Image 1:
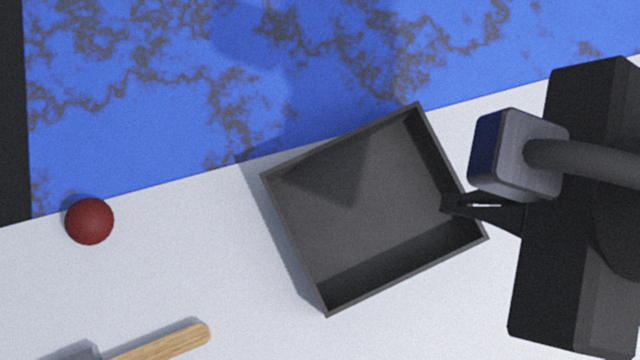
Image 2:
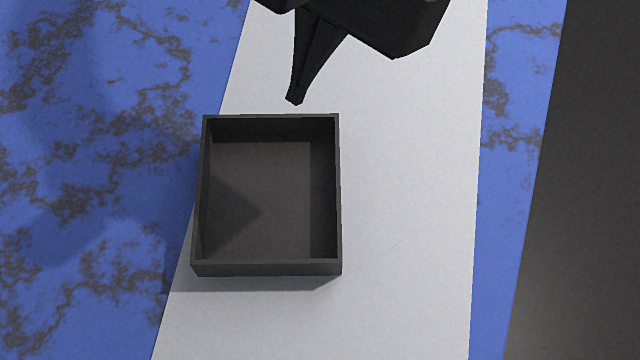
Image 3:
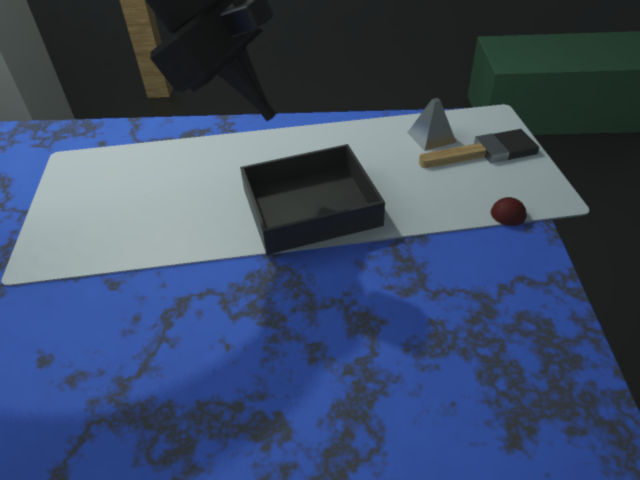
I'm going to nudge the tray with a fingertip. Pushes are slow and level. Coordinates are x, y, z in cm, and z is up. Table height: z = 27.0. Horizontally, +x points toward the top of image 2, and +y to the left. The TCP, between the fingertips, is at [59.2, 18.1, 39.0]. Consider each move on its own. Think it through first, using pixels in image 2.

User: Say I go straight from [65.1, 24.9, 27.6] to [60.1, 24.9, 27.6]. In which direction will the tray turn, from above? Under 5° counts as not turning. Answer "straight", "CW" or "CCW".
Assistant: Center of mass: [270, 195]
Path: [231, 114] to [228, 159]
Looking along the push, its line passes 4.2 cm right of the center of mass.
Pushing on the right turns it counterclockwise.
Answer: CCW

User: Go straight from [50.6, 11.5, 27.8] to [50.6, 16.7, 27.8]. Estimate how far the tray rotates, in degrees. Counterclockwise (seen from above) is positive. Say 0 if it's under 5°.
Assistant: Center of mass: [270, 195]
Path: [372, 253] to [313, 253]
Looking along the push, its line passes 5.5 cm left of the center of mass.
Pushing on the left turns it clockwise.
Answer: -12

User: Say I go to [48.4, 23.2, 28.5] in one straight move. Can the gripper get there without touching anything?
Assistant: Path of the gripper's tip: [293, 101] to [237, 275]
Height above the table: 12.0 cm to 1.5 cm
After 14.0 cm, a finger hits the tray at [245, 261].
Answer: No.

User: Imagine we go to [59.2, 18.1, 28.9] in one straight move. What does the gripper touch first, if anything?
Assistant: Path of the gripper's tip: [293, 101] to [298, 161]
Height above the table: 12.0 cm to 1.9 cm
Nothing is in the way.
Answer: Nothing

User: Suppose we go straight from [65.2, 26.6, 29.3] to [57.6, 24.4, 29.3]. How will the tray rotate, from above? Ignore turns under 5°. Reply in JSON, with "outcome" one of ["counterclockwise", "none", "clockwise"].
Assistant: Center of mass: [270, 195]
Path: [212, 104] to [229, 175]
Looking along the push, its line passes 3.2 cm right of the center of mass.
Pushing on the right turns it counterclockwise.
Answer: {"outcome": "counterclockwise"}

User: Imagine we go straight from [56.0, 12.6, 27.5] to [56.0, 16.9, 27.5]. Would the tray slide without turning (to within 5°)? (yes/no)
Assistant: Center of mass: [270, 195]
Path: [358, 198] to [311, 199]
Looking along the push, its line passes 0.1 cm left of the center of mass.
That leaves almost no lever to turn it.
Answer: yes
